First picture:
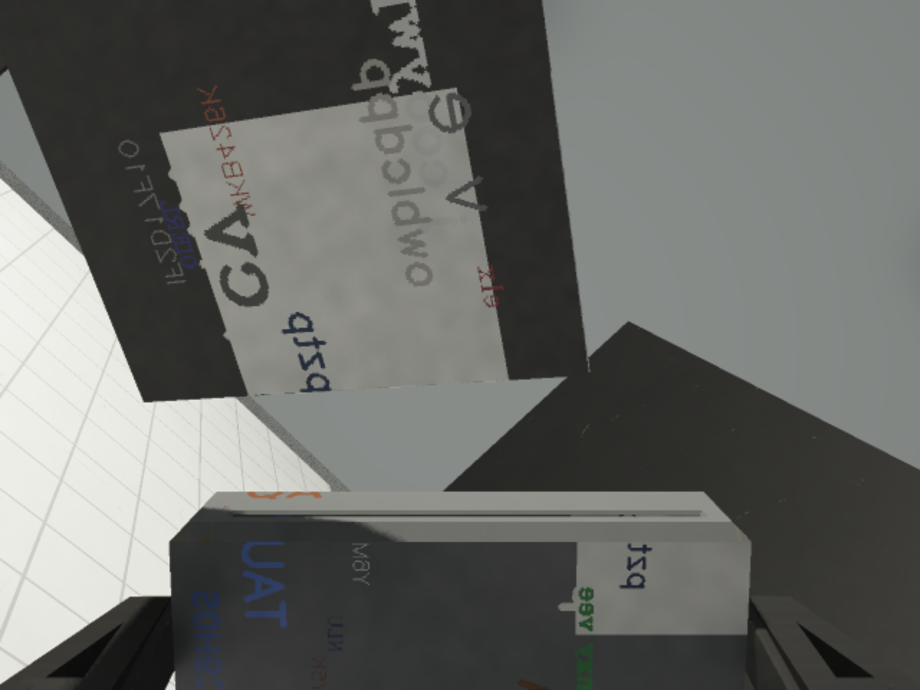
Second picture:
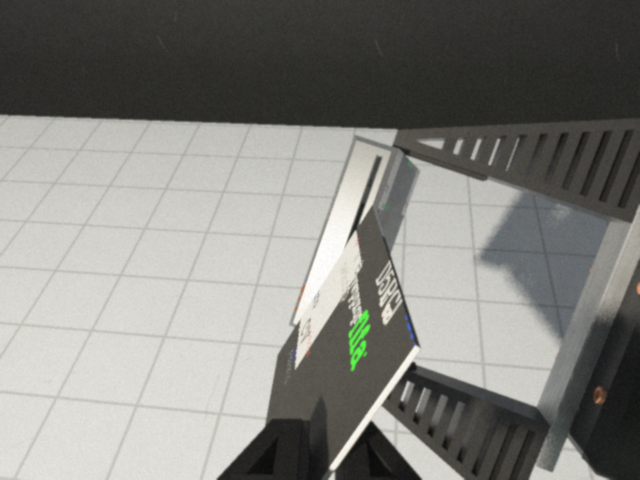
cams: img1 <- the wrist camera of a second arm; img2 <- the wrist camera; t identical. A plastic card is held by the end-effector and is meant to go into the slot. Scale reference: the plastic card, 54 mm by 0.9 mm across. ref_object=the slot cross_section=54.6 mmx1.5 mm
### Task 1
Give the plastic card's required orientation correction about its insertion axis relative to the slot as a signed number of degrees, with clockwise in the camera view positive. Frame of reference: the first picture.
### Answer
-13.0°
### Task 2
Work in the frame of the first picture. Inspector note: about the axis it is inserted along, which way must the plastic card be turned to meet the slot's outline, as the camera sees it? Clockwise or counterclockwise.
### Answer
counterclockwise
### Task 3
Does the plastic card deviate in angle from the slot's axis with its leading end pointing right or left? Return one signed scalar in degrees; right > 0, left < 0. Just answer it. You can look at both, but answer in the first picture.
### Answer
11.5
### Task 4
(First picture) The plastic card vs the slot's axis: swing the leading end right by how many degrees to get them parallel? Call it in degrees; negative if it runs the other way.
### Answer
-11.5
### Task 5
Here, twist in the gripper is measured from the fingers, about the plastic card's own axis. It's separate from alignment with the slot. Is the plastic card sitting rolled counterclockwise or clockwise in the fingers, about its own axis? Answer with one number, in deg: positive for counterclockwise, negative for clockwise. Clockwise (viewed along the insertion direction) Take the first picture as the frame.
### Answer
-29.5
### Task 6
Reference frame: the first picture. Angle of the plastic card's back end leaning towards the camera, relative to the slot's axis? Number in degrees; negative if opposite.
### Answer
18.5
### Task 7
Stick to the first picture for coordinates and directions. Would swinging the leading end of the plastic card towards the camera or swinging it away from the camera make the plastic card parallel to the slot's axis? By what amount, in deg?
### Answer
18.5 degrees towards
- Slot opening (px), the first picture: (466, 513)
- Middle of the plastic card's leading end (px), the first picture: (351, 388)
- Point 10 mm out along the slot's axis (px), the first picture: (467, 429)
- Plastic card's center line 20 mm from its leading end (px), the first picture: (306, 223)
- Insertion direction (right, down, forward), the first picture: [0.00, 0.99, 0.13]
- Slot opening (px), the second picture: (350, 240)
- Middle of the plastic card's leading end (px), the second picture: (324, 282)
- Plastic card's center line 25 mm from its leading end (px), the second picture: (323, 318)
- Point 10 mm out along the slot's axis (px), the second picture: (342, 240)
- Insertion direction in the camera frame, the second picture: [0.27, -0.01, 0.96]
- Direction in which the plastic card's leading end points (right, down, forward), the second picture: [0.02, -0.29, 0.96]
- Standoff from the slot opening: 15 mm
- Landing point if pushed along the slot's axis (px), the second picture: (336, 279)
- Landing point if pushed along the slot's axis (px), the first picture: (354, 513)
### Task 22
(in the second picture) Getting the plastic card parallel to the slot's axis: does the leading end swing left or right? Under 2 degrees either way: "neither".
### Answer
Right
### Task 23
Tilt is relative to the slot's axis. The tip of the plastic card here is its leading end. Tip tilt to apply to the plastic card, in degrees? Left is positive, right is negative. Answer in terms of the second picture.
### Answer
-14.1°
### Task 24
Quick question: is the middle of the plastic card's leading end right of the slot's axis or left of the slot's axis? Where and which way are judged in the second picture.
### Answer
Left
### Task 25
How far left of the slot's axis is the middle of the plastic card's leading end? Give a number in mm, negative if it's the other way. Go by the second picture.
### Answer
4
